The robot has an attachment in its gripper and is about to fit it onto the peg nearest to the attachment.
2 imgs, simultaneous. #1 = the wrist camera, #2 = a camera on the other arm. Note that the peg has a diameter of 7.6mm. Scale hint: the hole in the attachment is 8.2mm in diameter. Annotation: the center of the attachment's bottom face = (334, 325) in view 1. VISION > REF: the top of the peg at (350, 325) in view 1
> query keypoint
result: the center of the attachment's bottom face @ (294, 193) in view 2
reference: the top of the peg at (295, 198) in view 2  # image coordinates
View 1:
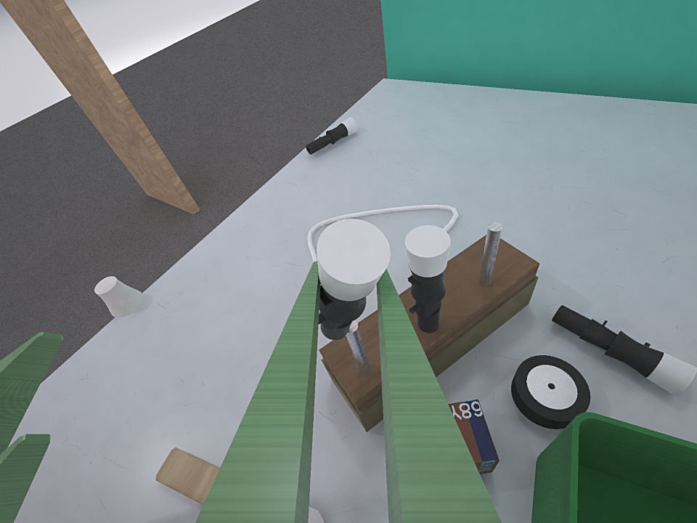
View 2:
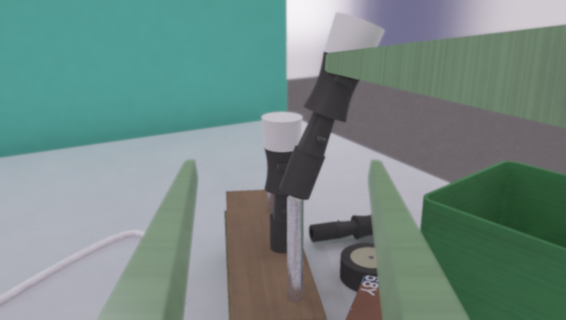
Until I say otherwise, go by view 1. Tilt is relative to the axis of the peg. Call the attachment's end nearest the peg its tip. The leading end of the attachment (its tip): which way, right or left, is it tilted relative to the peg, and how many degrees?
Left, 10.6°

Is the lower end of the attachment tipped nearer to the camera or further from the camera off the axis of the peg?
further
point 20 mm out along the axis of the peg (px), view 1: (342, 303)
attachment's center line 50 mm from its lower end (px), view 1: (344, 286)
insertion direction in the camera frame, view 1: [0.18, 0.65, 0.74]
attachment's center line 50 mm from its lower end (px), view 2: (335, 84)
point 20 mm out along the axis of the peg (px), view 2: (296, 155)
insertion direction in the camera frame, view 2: [0.00, 0.95, 0.33]
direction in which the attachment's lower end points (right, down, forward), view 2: [-0.35, 0.92, 0.18]
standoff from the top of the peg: 5 mm
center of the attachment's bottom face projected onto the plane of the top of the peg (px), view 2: (293, 204)
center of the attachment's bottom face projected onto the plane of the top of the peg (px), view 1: (337, 331)
